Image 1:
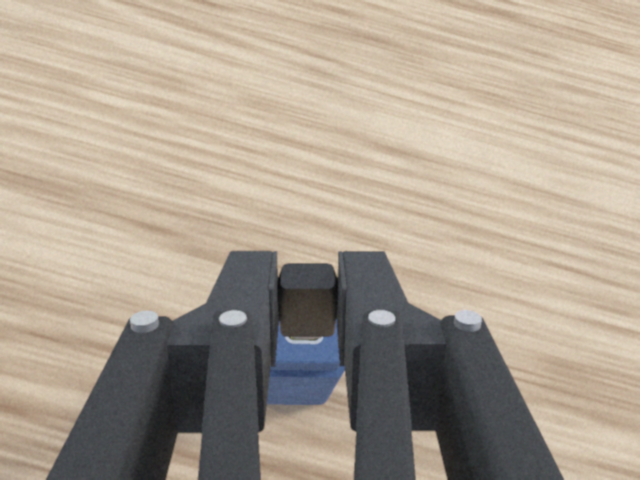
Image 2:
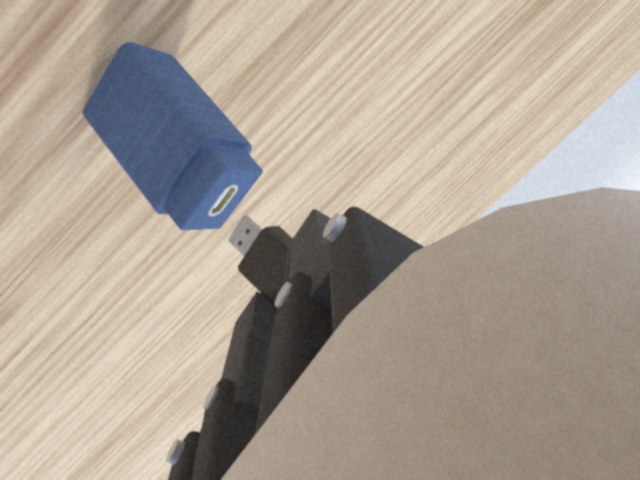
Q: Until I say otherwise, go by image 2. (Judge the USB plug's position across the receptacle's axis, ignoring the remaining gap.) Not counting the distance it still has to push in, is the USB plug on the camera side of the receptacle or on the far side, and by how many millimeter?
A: On the camera side, 2.6 mm.

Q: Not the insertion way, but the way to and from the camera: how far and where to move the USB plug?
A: 2.6 mm farther from the camera

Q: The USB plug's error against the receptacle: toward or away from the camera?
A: Toward

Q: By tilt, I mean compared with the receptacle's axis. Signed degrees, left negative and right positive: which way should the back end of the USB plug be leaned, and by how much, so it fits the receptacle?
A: -6.8°

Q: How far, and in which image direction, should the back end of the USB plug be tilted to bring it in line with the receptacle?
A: 6.8° to the left

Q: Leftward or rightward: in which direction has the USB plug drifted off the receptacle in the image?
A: Leftward
